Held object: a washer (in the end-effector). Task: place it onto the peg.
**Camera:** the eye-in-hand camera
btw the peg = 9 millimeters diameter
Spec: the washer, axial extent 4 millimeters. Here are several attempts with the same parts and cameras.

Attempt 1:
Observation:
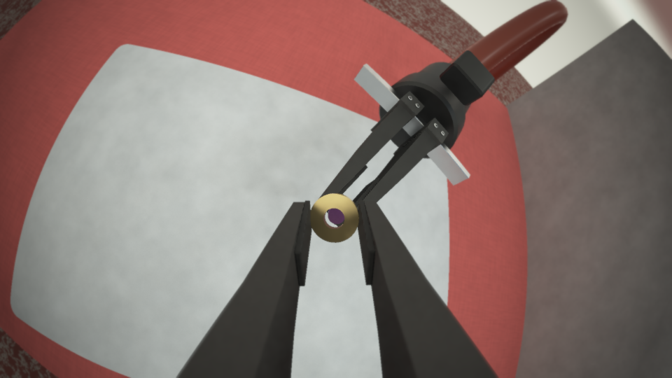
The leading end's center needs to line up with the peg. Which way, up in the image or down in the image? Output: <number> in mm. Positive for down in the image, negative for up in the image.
+1.1
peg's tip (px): [336, 215]

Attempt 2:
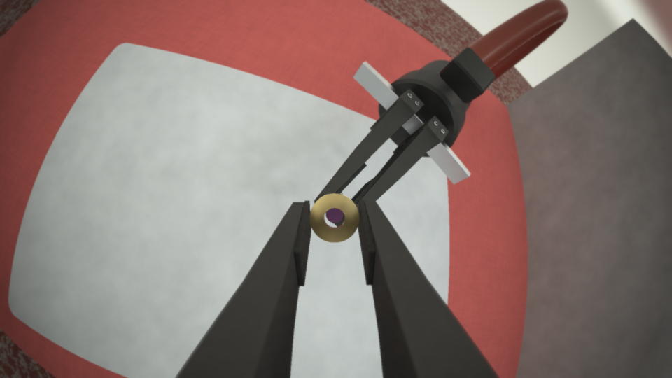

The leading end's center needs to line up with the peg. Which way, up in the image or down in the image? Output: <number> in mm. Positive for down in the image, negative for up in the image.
0.0
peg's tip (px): [334, 214]

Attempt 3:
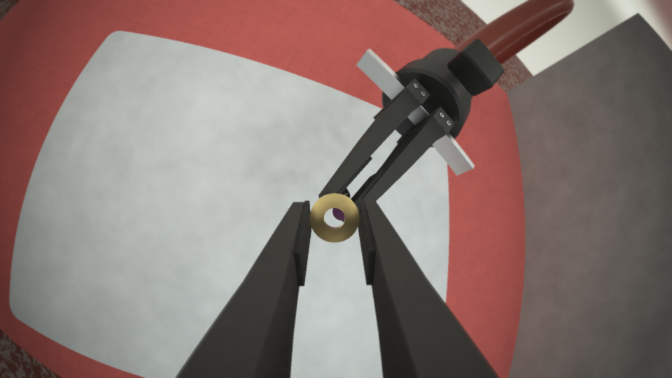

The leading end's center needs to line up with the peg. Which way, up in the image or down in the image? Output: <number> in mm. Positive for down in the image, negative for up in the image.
-1.1

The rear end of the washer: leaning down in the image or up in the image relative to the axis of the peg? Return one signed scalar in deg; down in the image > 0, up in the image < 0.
-4
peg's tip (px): [341, 211]

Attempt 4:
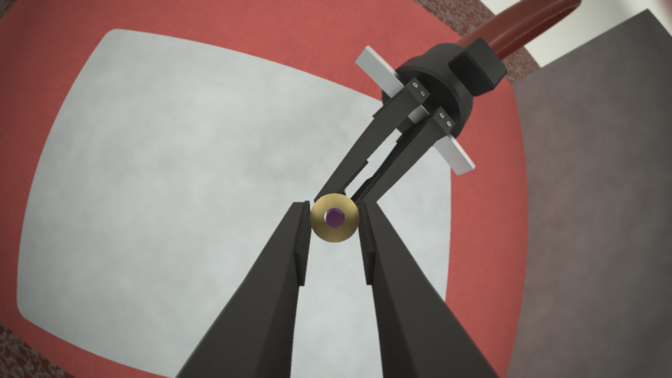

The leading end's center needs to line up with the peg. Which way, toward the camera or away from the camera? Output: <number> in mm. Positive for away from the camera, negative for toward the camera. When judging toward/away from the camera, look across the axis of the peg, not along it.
+3.2

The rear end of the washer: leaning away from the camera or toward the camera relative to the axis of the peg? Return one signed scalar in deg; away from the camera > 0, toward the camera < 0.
-7
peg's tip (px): [334, 220]

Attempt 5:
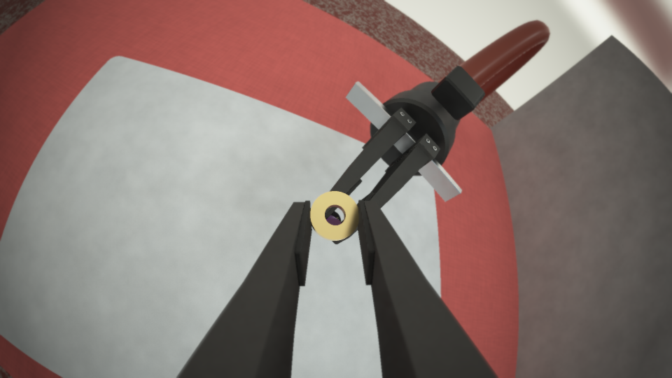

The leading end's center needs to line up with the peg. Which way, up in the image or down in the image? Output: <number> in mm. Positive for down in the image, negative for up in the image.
+5.5

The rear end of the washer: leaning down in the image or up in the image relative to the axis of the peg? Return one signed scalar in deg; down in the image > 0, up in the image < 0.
-14
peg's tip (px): [333, 227]

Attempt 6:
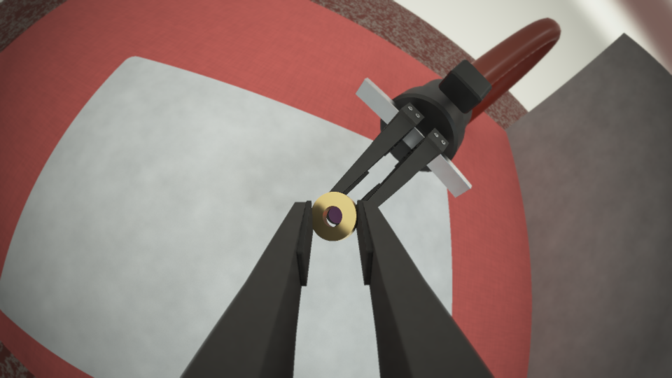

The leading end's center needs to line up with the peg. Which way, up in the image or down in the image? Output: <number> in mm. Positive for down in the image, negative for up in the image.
-1.0

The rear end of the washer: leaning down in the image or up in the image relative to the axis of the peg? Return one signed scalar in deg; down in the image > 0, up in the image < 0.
-5
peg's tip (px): [337, 214]

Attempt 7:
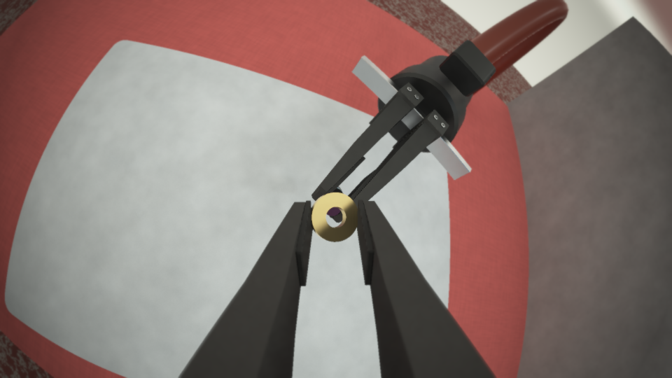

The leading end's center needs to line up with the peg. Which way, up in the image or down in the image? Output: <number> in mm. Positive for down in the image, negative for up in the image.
-4.0

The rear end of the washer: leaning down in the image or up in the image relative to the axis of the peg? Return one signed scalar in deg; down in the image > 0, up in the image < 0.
-7
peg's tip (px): [332, 207]

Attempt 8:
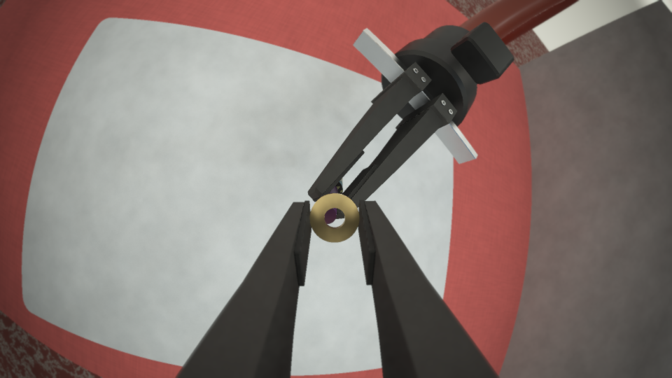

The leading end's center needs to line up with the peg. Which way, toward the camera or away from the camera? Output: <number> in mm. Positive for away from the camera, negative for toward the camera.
+0.6

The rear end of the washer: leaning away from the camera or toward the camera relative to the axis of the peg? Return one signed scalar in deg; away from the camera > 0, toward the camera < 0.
-12
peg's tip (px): [327, 215]
